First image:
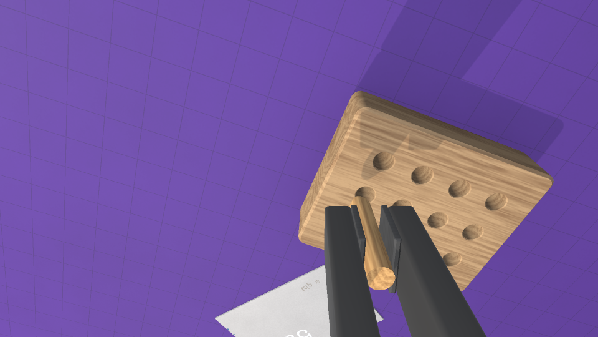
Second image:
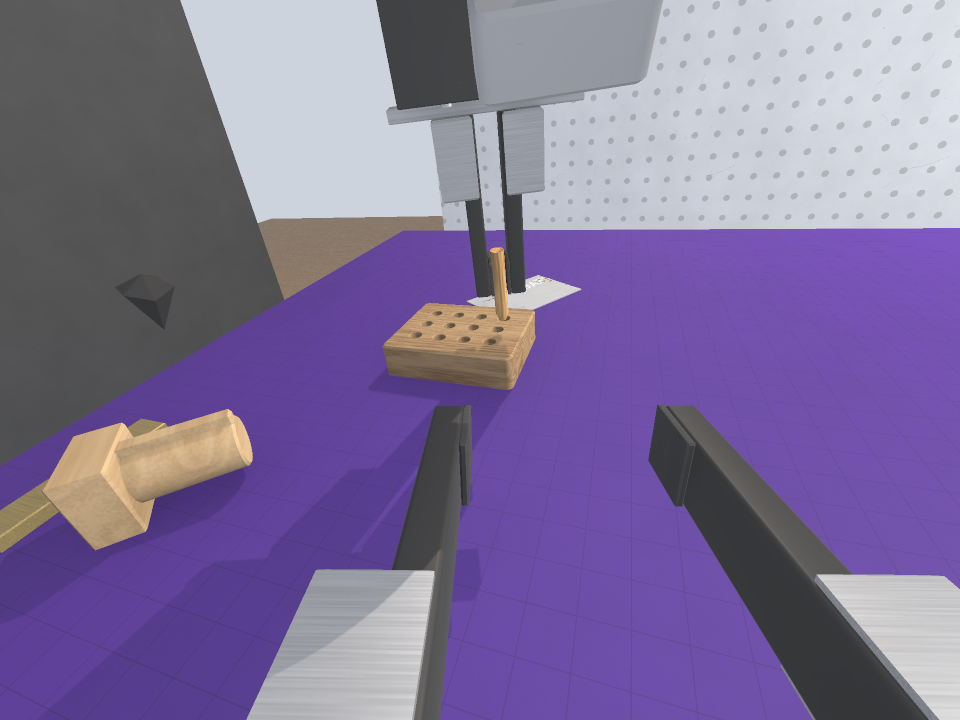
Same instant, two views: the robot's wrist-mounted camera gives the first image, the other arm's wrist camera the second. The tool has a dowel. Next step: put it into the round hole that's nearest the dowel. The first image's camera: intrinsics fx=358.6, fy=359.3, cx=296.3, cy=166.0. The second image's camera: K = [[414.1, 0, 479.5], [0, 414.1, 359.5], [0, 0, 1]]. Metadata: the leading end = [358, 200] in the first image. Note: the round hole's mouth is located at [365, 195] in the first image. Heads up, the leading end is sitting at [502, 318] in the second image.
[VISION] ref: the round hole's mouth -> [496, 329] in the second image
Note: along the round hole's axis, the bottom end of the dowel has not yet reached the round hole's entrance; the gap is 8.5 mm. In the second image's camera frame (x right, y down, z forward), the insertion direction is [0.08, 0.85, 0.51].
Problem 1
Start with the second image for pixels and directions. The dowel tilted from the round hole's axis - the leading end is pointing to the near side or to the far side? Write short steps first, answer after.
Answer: If it were straight, the dowel would be seen about 65° from end-on
It's seen about 58° from end-on
Its tail end leans 65 - 58 = 7° to the near side, so its leading end points to the far side
So: far side
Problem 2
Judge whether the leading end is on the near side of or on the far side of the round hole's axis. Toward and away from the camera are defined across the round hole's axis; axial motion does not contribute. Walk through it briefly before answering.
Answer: The second image: leading end at [502, 318], round hole at [496, 329]
The first image: leading end at [358, 200], round hole at [365, 195]
Let g be the gap along the axis, d the offset away from the second image's camera, and s the offset to the right in the second image
s ≈ 4.0 mm
In the second image it looks 6.3 mm out along the axis: 0.89 g + 0.45 d = 6.3
In the first image it looks 1.5 mm out along the axis: 0.55 g + 0.8 d - 0.24 s = 1.5
Solving: g = 8.5 mm, d = -2.7 mm
So: near side
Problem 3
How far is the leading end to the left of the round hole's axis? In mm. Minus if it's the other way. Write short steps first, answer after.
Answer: Leading end at [502, 318], round hole at [496, 329]
Gap along the axis ≈ 8.5 mm
Pushed straight in, it lands at [503, 330]
Its miss has a component of 6.3 px right
Scale that way ≈ 1.58 px/mm
Offset = 6.3 / 1.58 = 4.0 mm
So: -4.0
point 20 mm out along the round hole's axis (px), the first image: [371, 225]
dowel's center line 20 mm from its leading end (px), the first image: [366, 228]
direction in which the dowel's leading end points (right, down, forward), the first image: [0.03, -0.38, 0.93]
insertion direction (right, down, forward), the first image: [0.05, -0.47, 0.88]
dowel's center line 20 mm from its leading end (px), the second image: [500, 289]
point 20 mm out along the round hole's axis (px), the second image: [495, 300]
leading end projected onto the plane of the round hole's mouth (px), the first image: [356, 189]
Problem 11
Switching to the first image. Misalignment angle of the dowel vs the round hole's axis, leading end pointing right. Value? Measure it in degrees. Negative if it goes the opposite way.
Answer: -3
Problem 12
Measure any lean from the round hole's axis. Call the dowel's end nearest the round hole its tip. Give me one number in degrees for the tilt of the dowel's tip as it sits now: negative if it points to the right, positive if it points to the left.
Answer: +3°
